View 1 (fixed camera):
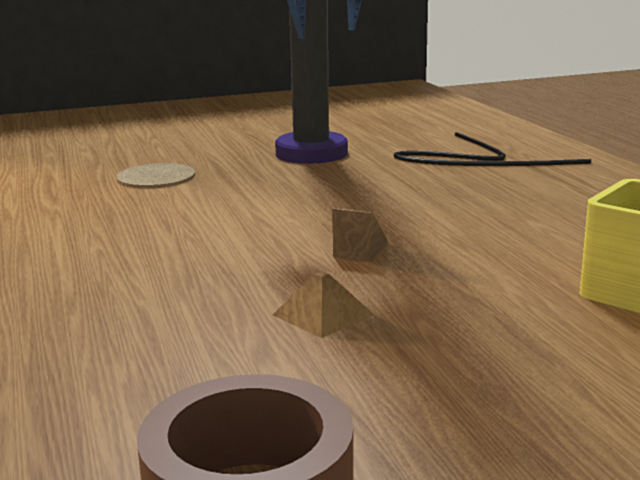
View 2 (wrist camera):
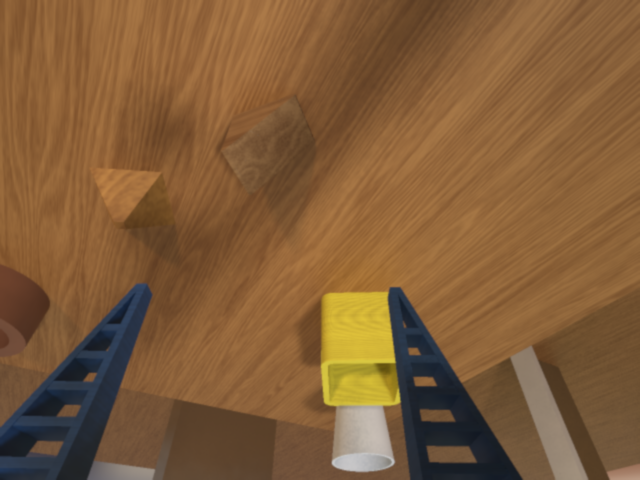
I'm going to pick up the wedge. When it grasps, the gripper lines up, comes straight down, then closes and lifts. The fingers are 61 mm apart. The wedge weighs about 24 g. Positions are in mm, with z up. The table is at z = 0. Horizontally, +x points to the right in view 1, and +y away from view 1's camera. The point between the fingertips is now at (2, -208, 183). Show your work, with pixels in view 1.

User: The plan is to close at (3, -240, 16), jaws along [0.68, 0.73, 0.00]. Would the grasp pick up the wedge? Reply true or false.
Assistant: Open fingertips: (308, 235) and (353, 217)
Their height above the table: 16 mm
Way in: clear.
Between the pads: nothing. They close 11 mm to the side of it.
Answer: false
